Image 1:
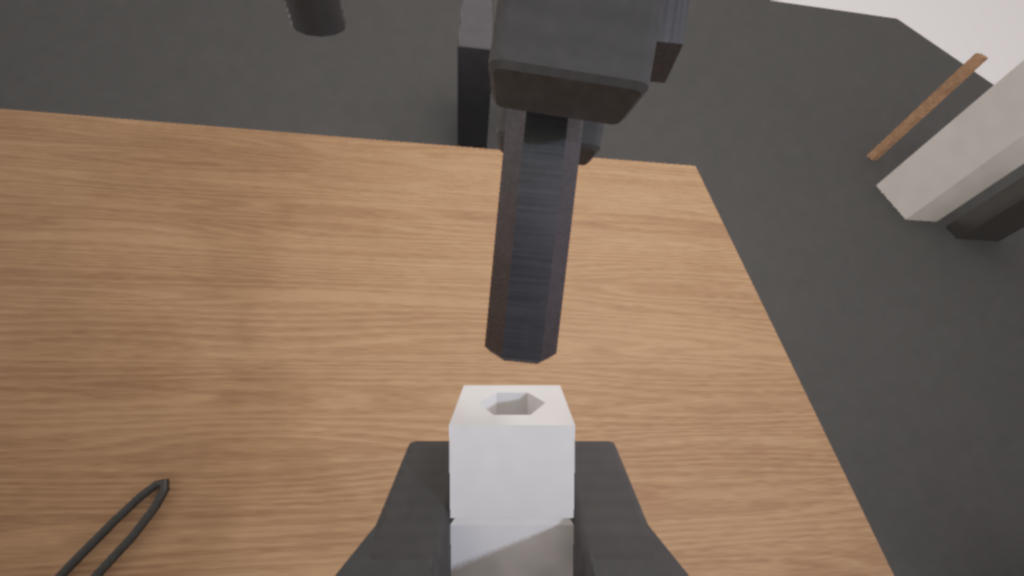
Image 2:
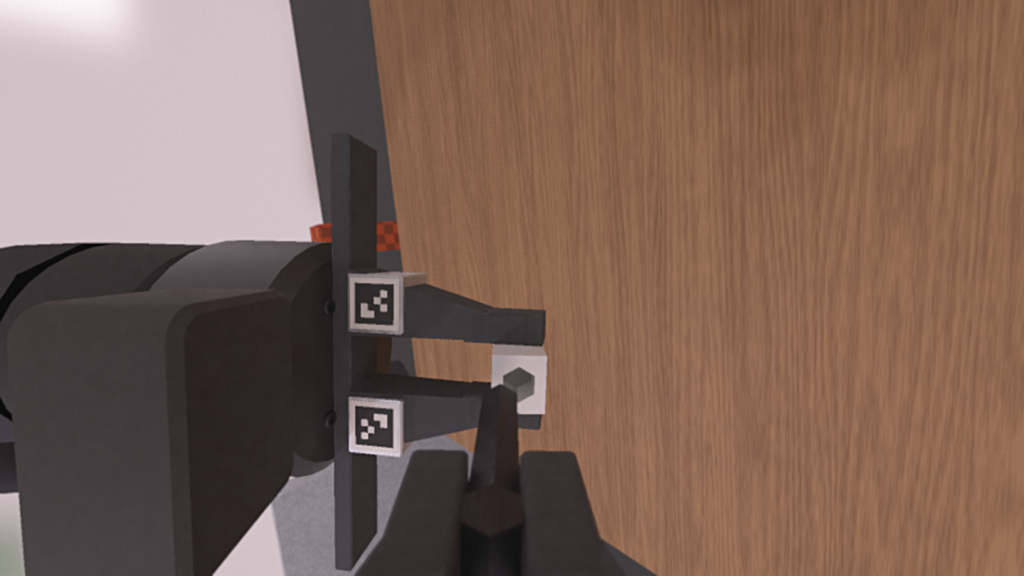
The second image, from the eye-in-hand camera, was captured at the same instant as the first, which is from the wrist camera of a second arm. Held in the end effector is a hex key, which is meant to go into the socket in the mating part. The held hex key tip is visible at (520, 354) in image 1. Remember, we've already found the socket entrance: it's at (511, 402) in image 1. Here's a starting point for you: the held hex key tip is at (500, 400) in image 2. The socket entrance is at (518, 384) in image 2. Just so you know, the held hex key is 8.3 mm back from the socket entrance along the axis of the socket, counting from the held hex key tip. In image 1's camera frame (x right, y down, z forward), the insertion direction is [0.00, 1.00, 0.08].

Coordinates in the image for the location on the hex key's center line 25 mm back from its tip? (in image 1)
(541, 151)
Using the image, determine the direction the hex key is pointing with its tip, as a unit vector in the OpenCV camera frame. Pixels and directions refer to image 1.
[-0.10, 0.99, 0.11]
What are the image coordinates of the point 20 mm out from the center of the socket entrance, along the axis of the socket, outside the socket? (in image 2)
(523, 417)
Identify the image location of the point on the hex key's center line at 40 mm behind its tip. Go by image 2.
(490, 546)
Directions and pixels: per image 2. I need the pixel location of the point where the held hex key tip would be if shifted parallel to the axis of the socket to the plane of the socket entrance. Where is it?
(499, 388)
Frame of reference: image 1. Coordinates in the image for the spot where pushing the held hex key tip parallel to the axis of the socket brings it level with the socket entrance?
(520, 417)
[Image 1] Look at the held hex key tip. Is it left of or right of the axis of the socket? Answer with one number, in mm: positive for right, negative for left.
+1.1
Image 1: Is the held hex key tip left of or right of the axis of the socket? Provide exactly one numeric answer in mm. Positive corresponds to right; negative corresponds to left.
+1.1
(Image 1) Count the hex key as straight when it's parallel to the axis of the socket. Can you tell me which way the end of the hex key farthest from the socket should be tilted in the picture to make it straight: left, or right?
Left
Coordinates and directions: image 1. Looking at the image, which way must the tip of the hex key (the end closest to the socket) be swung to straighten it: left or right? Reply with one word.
right
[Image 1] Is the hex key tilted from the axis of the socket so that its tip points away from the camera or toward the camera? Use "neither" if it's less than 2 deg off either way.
neither
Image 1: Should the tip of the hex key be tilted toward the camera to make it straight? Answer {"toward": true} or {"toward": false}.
{"toward": true}
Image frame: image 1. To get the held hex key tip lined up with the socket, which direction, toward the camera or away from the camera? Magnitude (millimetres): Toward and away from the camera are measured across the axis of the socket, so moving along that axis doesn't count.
away, 4.8 mm
